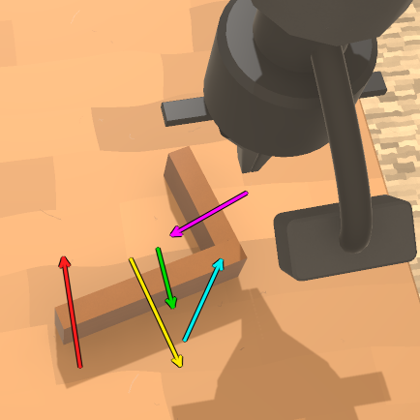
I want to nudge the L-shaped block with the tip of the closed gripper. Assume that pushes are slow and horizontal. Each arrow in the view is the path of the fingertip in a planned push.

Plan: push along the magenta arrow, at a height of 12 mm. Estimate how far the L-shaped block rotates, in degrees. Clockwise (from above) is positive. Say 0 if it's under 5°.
-9
